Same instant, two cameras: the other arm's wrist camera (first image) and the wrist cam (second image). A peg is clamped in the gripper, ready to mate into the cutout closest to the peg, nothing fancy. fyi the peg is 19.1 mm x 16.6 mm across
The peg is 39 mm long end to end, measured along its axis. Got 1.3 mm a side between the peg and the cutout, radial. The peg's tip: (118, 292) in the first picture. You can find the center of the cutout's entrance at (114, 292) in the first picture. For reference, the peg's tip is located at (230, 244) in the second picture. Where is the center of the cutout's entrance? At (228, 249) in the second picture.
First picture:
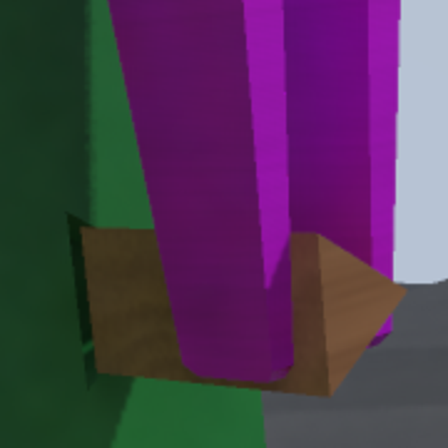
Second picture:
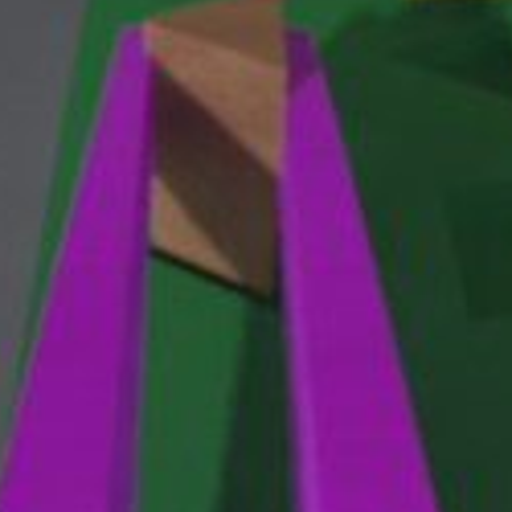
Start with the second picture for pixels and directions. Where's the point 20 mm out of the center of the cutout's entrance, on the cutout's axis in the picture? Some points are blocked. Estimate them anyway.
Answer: (230, 146)

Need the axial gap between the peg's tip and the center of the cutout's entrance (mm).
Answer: 1.1 mm

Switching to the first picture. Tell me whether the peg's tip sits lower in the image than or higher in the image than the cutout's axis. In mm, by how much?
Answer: 0.0 mm

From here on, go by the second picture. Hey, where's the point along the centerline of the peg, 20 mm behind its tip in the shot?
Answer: (232, 140)

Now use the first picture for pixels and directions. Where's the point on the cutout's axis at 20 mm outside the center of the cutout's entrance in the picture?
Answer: (227, 298)

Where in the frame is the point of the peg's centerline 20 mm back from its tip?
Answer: (232, 299)

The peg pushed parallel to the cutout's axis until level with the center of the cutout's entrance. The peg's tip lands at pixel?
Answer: (112, 292)

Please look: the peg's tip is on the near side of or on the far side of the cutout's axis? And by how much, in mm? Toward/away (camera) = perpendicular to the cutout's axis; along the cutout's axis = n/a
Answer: near side, 0.2 mm

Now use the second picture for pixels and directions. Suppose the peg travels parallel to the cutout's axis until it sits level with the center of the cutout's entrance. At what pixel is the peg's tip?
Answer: (230, 250)
